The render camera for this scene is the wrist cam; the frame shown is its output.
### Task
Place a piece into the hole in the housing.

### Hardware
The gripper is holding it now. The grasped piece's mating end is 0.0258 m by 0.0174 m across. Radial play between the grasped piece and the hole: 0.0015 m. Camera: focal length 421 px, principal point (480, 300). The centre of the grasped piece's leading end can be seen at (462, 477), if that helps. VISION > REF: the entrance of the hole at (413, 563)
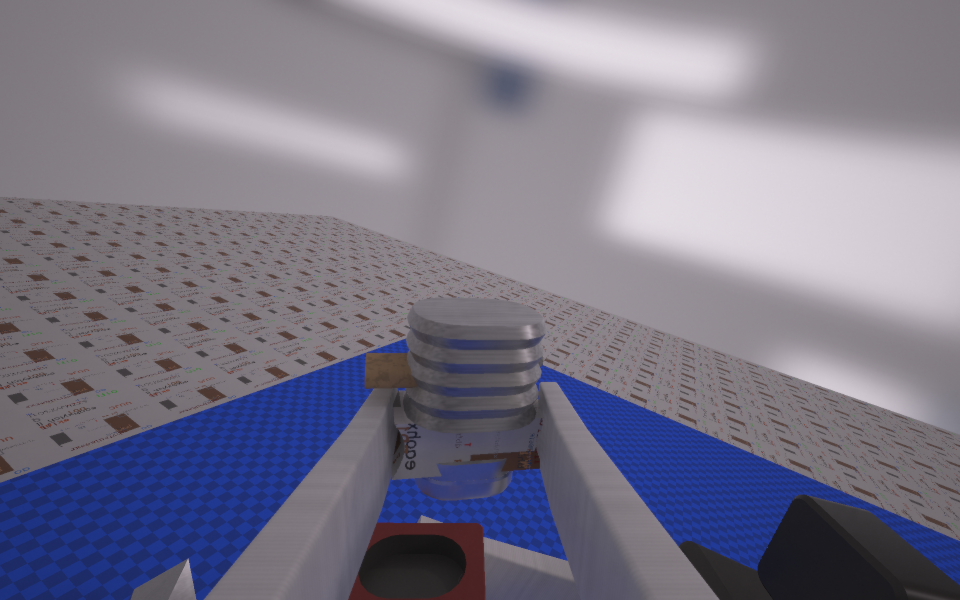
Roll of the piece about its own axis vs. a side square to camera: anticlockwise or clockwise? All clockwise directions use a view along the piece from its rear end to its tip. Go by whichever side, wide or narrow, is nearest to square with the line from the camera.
anticlockwise
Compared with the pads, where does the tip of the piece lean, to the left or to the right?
left
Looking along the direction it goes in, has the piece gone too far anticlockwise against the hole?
Yes
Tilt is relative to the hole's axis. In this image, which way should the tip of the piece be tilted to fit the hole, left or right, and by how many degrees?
Right, 4 degrees
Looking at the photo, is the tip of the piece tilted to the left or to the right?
To the left.
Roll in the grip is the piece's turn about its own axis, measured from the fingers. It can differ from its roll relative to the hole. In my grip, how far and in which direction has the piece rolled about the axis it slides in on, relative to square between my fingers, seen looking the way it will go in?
12° counterclockwise
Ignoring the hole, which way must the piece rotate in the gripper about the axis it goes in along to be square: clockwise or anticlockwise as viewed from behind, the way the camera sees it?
clockwise
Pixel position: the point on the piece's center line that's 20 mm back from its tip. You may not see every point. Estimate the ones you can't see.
(469, 406)
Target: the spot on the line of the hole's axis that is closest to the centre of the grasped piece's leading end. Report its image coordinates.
(411, 479)
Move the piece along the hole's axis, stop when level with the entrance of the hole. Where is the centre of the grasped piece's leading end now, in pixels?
(461, 559)
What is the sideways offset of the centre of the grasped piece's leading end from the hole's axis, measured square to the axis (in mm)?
13.2
